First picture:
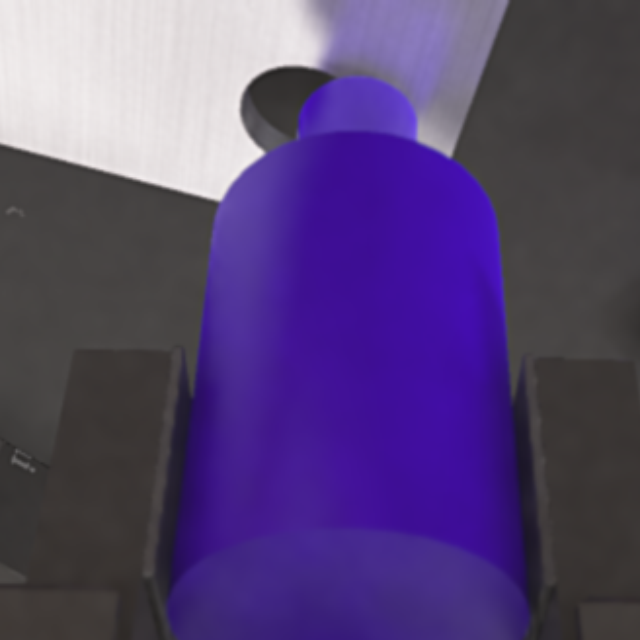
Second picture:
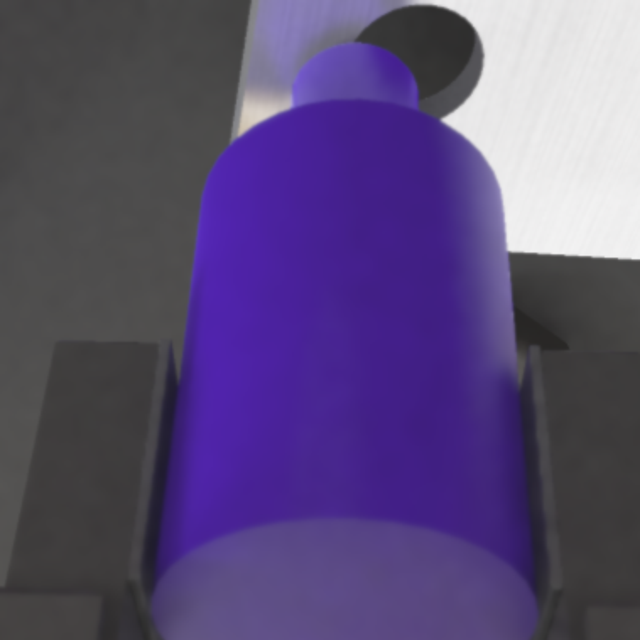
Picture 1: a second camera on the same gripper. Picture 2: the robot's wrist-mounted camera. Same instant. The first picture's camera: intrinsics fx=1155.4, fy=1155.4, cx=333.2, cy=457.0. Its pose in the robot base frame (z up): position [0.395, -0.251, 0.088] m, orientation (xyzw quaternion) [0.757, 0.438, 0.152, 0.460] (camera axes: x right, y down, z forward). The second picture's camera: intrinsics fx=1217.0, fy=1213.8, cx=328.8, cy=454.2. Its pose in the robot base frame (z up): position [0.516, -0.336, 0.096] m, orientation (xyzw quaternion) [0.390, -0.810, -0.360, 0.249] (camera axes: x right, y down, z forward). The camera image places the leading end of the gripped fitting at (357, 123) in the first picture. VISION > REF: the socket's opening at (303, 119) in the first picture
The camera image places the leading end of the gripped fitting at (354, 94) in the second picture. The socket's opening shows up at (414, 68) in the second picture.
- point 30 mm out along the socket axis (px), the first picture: (240, 347)
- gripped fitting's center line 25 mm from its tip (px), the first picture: (354, 307)
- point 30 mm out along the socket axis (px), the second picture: (476, 287)
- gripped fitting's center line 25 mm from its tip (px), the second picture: (350, 287)
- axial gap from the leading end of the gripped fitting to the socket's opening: 1 mm
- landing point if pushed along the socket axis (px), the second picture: (353, 86)
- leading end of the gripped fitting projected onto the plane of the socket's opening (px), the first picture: (359, 115)

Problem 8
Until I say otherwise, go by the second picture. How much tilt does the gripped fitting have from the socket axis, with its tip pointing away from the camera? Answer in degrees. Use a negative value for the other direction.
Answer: -1

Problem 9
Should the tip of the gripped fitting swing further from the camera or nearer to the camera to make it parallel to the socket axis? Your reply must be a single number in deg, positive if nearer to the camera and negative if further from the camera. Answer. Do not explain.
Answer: -1

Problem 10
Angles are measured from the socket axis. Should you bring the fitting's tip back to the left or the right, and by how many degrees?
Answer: The left, 9°

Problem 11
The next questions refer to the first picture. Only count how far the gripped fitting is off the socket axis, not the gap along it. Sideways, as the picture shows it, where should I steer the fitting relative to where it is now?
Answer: Further left

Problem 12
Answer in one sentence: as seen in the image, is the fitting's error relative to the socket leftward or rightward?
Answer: Its error is rightward.
